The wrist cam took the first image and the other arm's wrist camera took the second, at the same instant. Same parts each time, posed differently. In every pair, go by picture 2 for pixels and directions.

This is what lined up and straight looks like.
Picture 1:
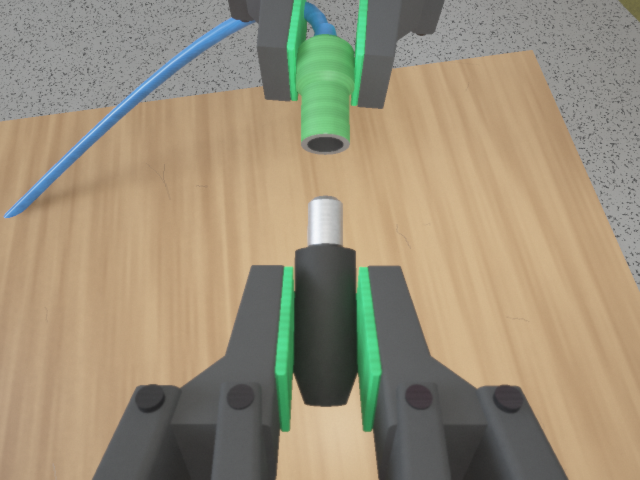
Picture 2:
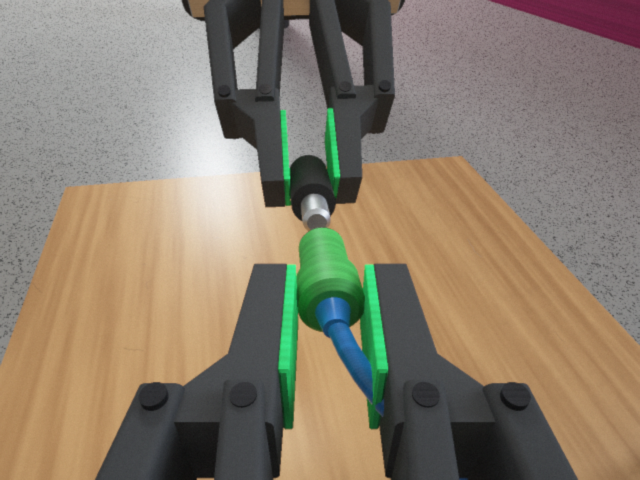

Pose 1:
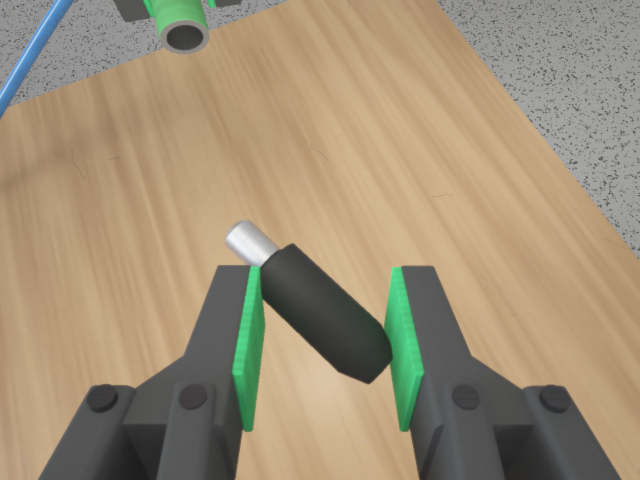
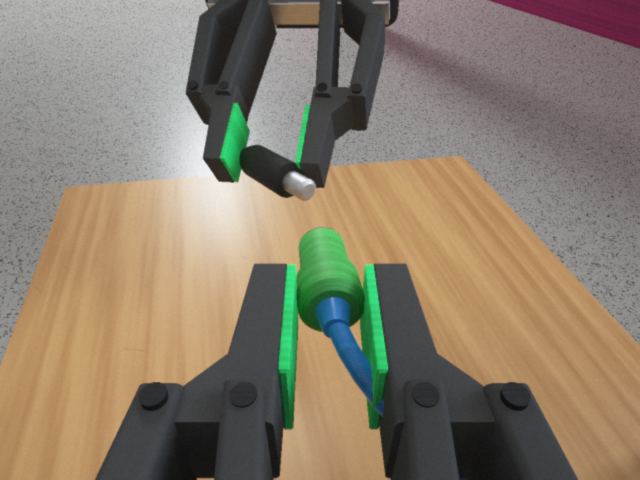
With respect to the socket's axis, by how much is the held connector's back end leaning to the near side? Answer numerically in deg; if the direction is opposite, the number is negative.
6

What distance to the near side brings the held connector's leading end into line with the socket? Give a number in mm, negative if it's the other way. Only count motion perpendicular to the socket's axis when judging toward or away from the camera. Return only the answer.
5.8
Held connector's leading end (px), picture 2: (308, 191)
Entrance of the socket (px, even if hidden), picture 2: (321, 247)
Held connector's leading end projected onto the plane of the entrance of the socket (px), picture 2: (320, 264)
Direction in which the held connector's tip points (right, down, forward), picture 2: [0.60, 0.41, -0.69]
